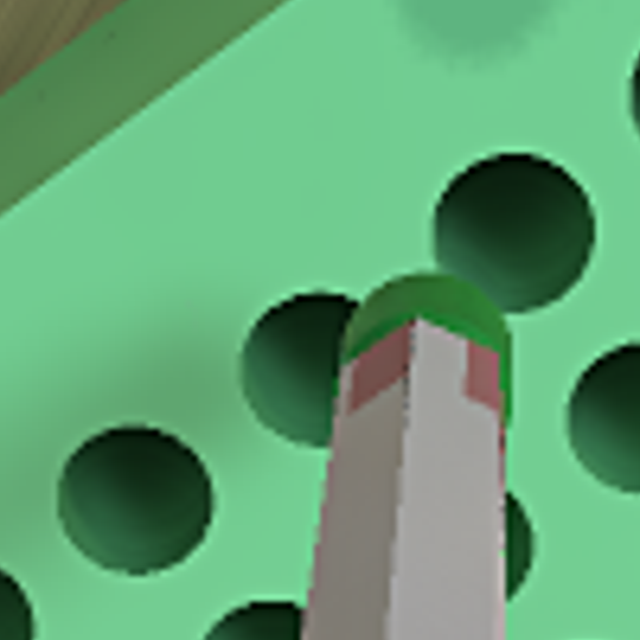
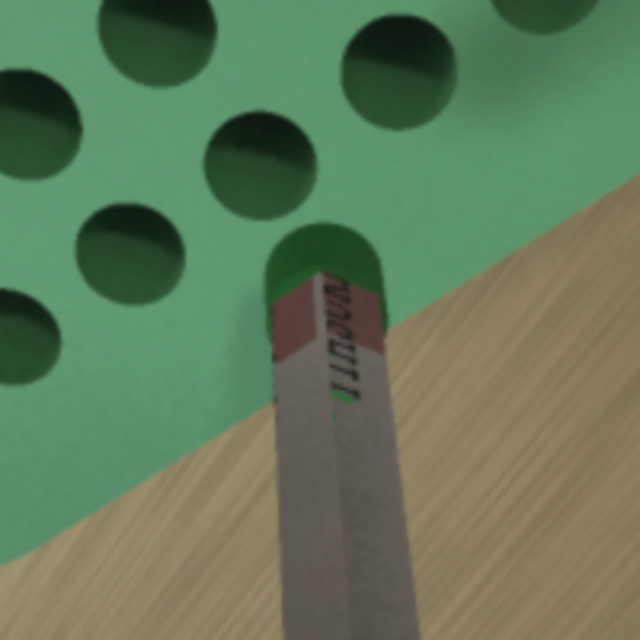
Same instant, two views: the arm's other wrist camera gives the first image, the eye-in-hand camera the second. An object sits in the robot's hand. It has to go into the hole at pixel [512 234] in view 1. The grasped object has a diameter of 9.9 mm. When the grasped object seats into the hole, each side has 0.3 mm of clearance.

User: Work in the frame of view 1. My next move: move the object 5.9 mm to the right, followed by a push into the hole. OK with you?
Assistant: No. Tilt the object's back end 2.4° to the right, pivoting on its leading end. Then make that move, and push it straight in.
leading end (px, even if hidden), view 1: [427, 350]
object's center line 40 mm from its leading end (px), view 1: [408, 608]
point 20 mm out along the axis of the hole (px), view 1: [527, 326]
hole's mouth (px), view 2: [260, 166]
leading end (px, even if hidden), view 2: [323, 273]
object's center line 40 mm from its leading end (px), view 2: [344, 541]
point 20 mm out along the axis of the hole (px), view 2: [253, 266]
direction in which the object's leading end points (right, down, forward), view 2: [-0.05, -0.66, 0.75]
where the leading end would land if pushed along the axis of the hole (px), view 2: [324, 160]
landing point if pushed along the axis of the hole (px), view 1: [421, 245]
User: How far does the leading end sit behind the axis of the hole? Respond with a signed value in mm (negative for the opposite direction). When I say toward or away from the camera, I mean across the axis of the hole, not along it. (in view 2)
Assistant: -0.9
